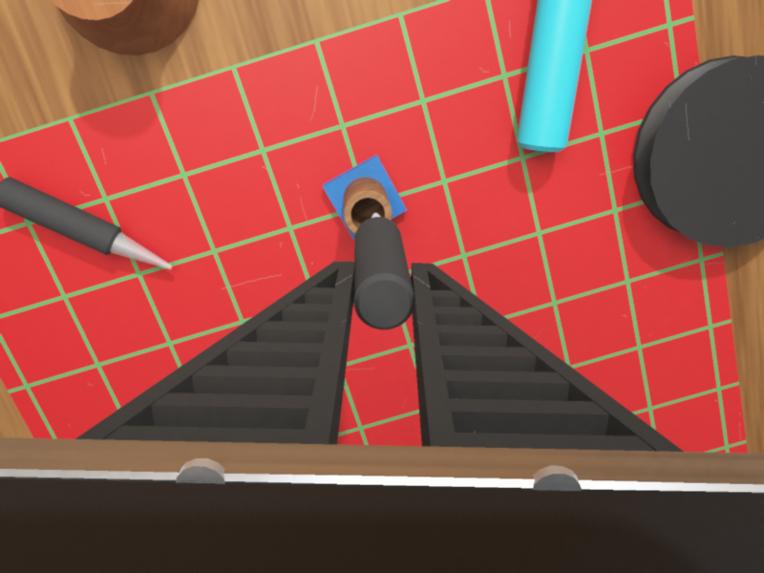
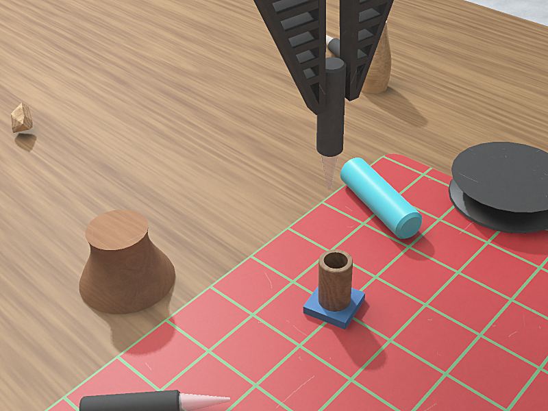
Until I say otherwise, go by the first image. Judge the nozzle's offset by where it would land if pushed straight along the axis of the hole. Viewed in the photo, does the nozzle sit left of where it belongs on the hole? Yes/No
No
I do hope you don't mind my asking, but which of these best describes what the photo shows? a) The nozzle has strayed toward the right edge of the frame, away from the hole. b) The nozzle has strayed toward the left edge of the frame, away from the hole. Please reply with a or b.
a
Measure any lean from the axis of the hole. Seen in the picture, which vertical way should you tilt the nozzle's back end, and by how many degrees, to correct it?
Up, 2°
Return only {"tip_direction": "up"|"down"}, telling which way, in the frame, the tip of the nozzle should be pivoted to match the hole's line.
{"tip_direction": "down"}
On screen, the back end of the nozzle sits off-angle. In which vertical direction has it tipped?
Down
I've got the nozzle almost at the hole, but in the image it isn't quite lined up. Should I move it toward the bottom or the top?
bottom
